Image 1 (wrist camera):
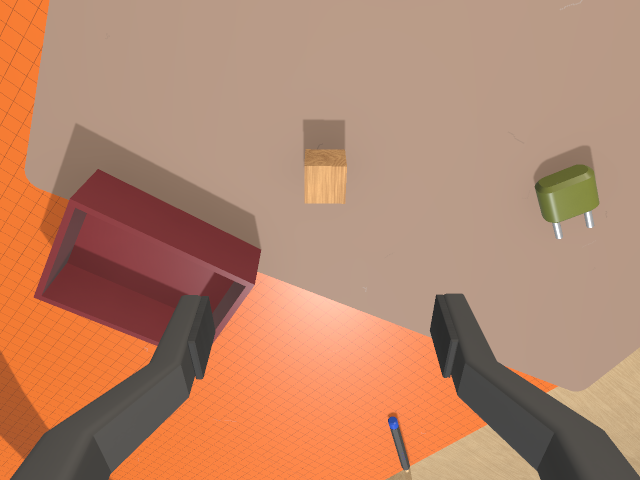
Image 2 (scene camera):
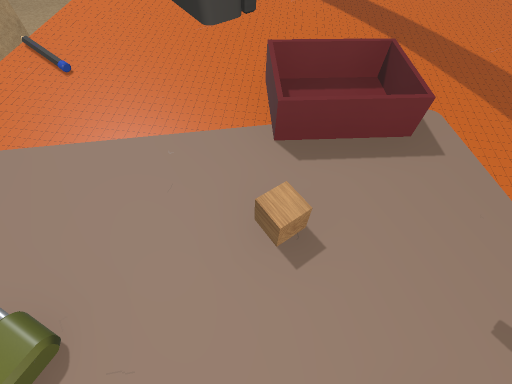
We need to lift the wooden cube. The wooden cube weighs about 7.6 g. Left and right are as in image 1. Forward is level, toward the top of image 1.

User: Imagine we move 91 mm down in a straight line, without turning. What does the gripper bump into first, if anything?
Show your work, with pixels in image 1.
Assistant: Path of the gripper's tip: (322, 313) to (321, 188)
Height above the table: 136 mm to 45 mm
Nothing is in the way.
Answer: Nothing
